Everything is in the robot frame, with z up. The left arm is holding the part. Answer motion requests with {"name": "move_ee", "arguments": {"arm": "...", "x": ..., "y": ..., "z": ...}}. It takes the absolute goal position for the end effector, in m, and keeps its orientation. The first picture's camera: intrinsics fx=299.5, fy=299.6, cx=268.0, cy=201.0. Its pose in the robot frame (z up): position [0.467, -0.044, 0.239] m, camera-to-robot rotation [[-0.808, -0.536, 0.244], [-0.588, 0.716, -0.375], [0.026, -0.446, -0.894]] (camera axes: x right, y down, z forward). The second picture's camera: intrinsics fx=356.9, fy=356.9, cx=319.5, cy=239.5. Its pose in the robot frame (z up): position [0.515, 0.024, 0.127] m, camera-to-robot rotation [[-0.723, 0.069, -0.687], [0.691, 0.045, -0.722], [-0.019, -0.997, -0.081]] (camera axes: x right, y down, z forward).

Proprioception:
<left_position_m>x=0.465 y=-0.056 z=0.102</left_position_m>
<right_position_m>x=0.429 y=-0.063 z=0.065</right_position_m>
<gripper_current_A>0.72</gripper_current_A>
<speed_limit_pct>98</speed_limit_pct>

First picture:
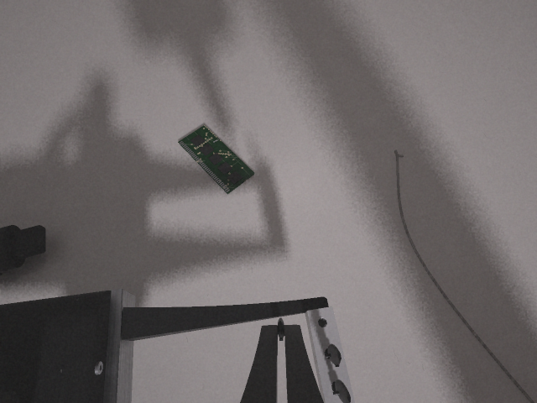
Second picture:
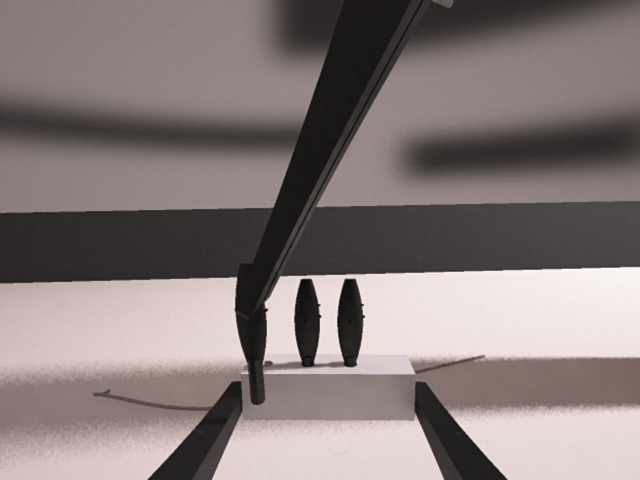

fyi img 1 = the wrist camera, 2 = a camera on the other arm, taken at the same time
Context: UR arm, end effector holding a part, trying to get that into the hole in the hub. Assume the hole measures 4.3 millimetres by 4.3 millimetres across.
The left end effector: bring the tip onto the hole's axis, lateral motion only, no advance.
{"name": "move_ee", "arguments": {"arm": "left", "x": 0.451, "y": -0.072, "z": 0.104}}
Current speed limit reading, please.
98%
